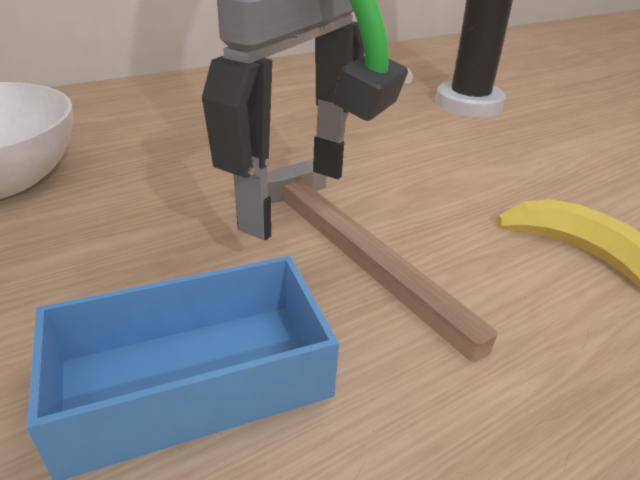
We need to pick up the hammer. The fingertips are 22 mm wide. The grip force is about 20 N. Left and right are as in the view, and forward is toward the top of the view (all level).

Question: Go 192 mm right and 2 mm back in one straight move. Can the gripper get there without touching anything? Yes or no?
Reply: Yes
